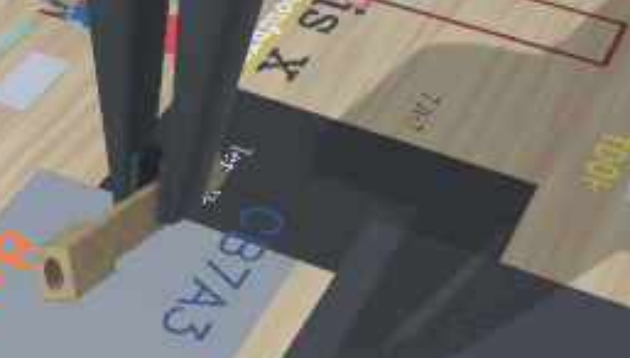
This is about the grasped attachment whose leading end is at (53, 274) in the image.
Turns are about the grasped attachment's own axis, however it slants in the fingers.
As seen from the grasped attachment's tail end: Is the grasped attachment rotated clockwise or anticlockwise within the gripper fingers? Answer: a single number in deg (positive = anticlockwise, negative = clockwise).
-12
